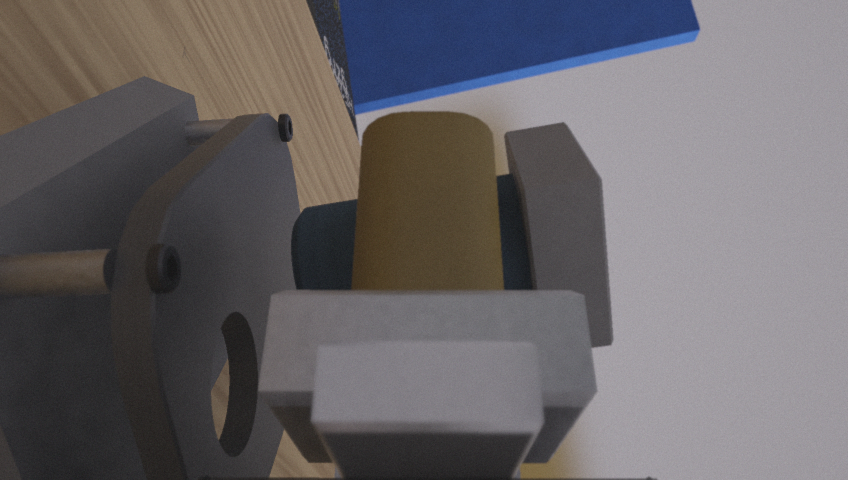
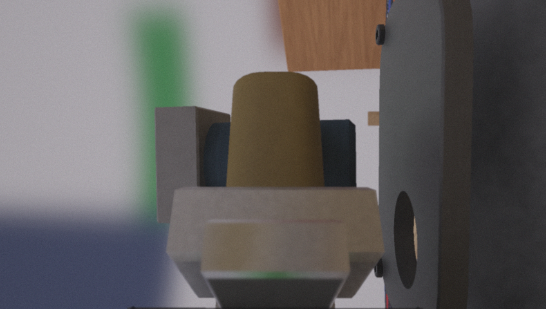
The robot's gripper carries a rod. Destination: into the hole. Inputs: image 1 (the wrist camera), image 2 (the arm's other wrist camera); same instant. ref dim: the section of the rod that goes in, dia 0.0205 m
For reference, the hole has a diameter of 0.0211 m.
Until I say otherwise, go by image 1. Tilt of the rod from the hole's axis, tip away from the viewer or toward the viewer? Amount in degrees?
4° away
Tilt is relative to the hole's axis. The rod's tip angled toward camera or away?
away
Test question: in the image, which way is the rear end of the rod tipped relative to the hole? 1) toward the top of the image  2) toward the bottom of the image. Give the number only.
1
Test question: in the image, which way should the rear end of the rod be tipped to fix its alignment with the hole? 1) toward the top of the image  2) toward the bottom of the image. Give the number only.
2
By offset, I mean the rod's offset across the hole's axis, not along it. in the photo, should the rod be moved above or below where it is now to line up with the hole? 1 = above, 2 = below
2
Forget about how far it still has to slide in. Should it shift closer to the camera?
Yes
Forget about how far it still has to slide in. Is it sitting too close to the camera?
No
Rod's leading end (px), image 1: [308, 269]
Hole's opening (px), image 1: [237, 382]
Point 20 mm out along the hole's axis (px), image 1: [370, 376]
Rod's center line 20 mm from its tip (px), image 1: [428, 251]
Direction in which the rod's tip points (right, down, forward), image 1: [-0.98, 0.15, 0.10]
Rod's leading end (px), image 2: [356, 161]
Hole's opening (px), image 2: [404, 238]
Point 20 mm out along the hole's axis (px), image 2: [312, 237]
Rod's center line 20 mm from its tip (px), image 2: [274, 161]
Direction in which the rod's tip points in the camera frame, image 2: [0.98, -0.01, -0.19]
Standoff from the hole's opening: 9.3 mm
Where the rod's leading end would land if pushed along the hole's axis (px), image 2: [394, 161]
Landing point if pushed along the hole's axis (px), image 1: [253, 272]
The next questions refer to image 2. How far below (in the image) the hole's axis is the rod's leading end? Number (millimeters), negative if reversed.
-17.7
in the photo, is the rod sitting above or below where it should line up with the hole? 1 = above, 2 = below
1
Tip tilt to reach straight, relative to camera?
7° away from the camera.
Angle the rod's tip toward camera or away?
away
